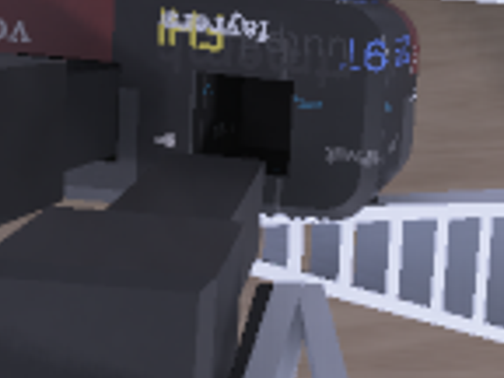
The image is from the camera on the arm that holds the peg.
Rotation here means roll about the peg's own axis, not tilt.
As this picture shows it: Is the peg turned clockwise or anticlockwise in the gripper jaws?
Clockwise

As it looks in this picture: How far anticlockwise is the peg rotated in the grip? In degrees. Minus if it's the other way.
-5
